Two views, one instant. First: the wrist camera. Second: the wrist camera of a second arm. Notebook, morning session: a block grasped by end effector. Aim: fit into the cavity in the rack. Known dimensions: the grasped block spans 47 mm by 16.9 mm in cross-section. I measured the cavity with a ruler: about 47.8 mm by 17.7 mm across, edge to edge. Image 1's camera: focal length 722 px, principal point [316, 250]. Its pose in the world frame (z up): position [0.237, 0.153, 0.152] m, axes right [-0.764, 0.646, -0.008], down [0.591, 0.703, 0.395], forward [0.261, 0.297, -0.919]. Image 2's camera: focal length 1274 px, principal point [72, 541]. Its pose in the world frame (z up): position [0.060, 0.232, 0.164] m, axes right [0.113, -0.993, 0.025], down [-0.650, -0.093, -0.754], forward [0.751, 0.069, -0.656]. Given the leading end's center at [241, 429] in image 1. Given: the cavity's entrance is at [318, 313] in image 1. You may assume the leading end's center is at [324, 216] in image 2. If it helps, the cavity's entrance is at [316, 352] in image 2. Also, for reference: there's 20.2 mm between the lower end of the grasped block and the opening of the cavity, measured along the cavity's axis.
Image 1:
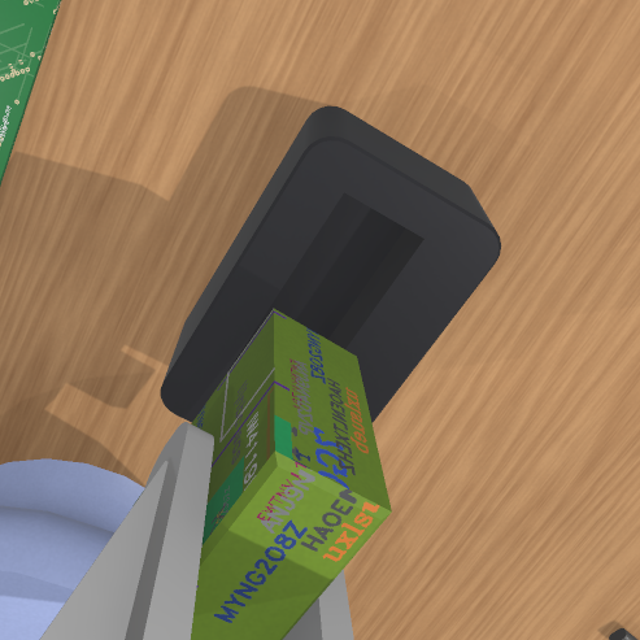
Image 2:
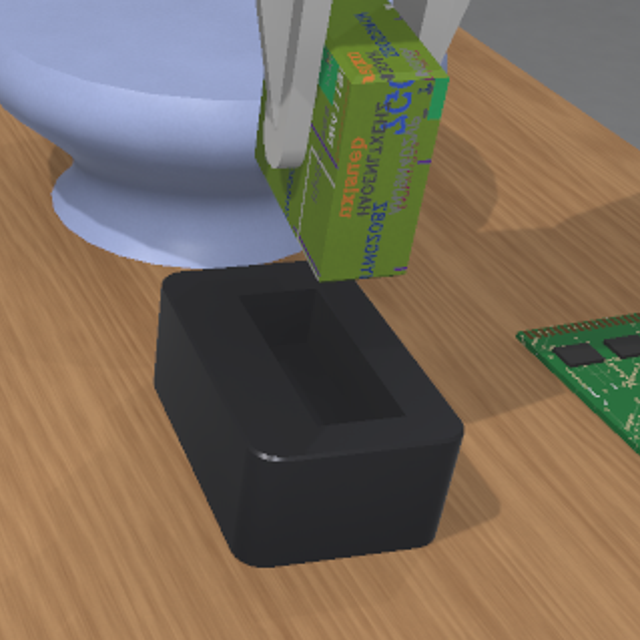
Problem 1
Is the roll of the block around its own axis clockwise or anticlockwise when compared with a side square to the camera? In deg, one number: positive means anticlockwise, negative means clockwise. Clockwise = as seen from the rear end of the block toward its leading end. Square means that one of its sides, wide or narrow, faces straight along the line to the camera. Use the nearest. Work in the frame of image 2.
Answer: +22
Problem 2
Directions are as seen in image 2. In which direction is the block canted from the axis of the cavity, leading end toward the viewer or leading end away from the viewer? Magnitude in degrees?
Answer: Away, 5 degrees
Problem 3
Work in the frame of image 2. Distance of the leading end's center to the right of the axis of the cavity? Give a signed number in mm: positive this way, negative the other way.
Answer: -3.0
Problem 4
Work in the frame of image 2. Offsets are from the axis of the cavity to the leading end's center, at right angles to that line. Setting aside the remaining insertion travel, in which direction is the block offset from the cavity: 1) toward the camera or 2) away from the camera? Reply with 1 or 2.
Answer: 2
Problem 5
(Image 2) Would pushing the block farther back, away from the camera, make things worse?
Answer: Yes
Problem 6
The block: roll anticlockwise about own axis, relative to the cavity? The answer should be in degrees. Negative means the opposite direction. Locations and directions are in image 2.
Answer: -3
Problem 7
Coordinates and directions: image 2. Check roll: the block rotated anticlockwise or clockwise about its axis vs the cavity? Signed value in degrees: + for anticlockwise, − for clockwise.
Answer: -3
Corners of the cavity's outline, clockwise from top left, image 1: [344, 192], [424, 238], [295, 418], [221, 381]
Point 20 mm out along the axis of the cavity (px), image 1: [317, 369]
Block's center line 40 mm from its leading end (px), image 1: [229, 615]
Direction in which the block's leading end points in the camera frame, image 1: [-0.06, -0.36, 0.93]
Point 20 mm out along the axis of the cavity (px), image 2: [332, 262]
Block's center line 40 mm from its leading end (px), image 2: [357, 17]
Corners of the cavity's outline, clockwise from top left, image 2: [237, 295], [316, 288], [406, 416], [317, 426]
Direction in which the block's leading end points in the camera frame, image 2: [-0.01, 0.70, 0.71]
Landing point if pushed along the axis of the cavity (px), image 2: [309, 304]
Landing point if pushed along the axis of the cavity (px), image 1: [251, 368]
